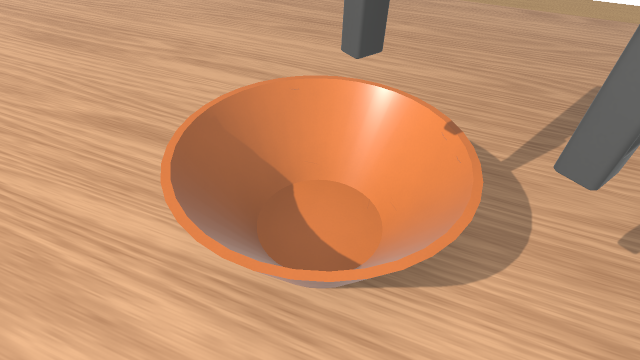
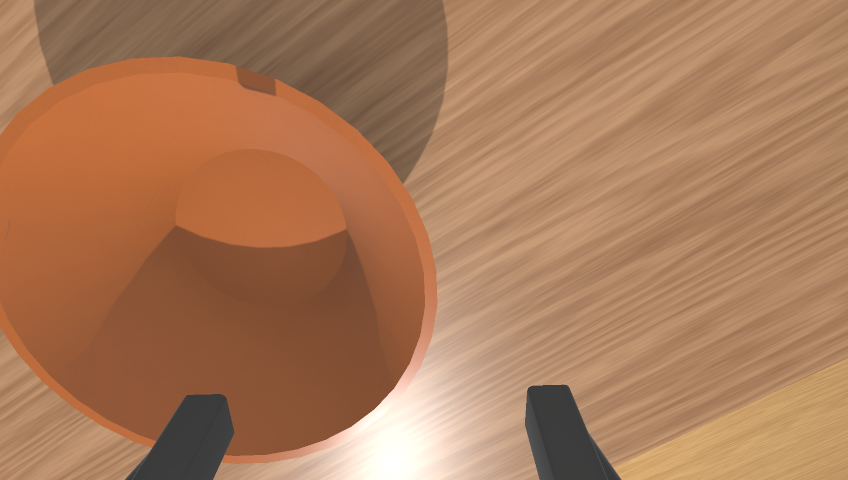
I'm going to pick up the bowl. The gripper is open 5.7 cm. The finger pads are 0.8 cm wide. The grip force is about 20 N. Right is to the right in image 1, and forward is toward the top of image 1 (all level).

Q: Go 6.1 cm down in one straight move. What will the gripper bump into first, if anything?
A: Nothing
